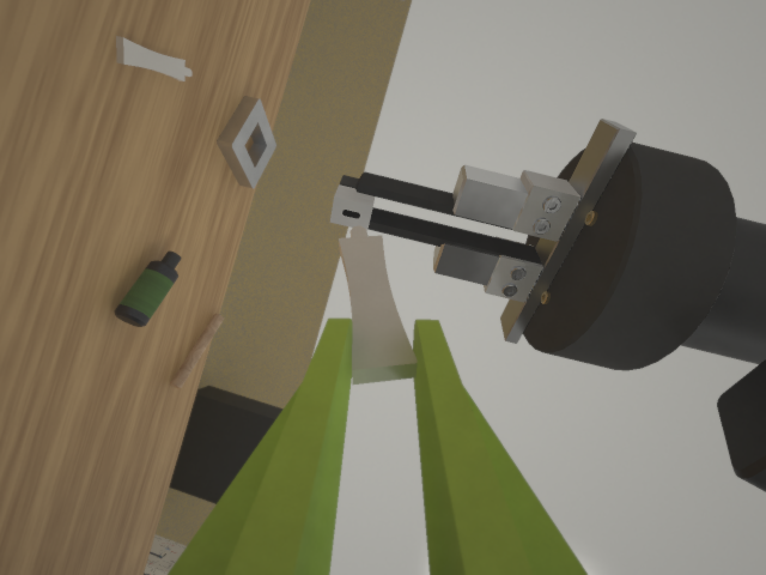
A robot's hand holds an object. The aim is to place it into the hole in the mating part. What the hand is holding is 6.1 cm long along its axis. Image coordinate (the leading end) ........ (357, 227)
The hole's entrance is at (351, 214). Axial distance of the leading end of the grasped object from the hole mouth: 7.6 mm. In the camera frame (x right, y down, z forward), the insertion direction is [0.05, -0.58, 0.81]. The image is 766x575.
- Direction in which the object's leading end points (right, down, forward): [-0.14, -0.61, 0.78]
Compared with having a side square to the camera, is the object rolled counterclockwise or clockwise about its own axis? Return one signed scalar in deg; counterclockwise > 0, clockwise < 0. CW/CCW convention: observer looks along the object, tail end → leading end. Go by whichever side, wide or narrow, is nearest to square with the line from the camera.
-8
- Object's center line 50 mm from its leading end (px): (377, 334)
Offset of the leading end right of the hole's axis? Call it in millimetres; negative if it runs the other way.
3.2
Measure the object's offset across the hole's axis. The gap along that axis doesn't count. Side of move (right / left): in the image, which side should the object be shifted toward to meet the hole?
Left
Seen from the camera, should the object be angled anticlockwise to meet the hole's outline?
No
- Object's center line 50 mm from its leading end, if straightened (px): (334, 327)
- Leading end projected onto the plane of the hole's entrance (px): (360, 217)
